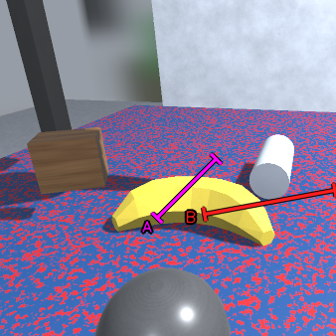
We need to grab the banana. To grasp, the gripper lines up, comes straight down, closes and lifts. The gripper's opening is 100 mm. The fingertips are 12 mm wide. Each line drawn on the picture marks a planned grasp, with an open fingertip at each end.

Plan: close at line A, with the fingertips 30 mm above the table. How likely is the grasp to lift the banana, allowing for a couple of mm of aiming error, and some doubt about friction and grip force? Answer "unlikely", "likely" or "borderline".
unlikely
